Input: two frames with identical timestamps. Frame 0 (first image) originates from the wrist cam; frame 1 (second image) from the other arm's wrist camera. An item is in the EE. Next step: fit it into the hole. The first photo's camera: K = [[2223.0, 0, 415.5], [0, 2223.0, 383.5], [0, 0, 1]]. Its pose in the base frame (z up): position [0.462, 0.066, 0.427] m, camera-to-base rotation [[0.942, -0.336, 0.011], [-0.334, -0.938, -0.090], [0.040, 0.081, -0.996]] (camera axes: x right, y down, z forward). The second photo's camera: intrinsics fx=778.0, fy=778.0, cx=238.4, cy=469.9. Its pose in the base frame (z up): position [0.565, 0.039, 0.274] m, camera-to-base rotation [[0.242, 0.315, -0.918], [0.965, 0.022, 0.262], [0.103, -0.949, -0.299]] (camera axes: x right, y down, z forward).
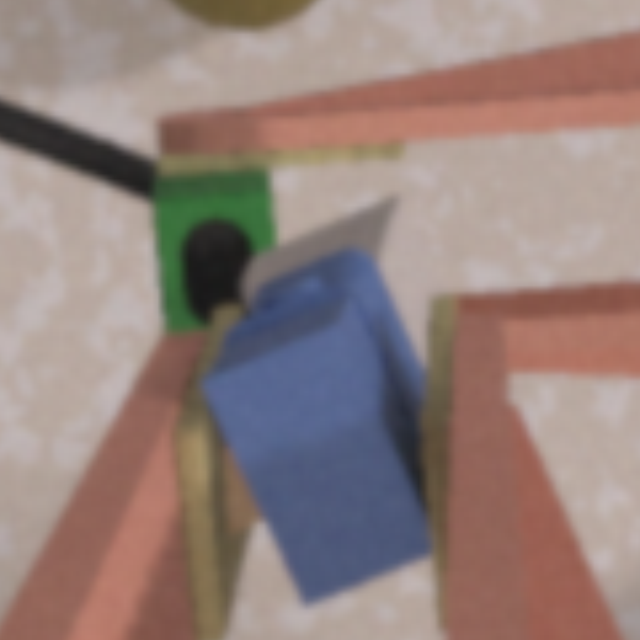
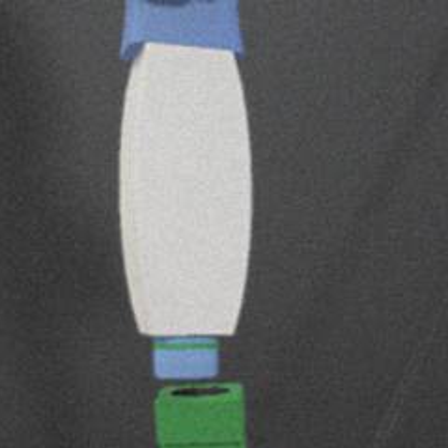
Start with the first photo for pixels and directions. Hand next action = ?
Tilt the item's back end 7° right and 2° down in the image, pivoting on its tip. Roll it 20° clockwise, as seen from its back end. Move the item 0.0127 m left. Then push it straight in.
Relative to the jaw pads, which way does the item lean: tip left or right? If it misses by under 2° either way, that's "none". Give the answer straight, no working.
none
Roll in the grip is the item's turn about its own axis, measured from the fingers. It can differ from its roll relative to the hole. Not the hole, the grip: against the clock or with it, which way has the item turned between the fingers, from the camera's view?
against
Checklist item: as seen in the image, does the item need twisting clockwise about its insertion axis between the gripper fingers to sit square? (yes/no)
Yes
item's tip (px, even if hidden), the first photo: (382, 280)
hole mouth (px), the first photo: (218, 273)
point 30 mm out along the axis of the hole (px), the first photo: (217, 355)
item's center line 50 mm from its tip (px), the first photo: (340, 410)
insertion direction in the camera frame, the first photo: [-0.08, -0.23, 0.97]
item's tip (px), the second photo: (186, 375)
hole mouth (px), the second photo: (199, 391)
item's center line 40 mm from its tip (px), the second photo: (181, 48)
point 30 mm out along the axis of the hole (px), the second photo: (185, 180)
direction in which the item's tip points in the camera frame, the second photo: [0.00, 0.98, 0.22]
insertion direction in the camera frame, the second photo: [0.05, 0.94, 0.33]
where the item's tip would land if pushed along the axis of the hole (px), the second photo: (189, 413)
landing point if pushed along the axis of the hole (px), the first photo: (378, 268)
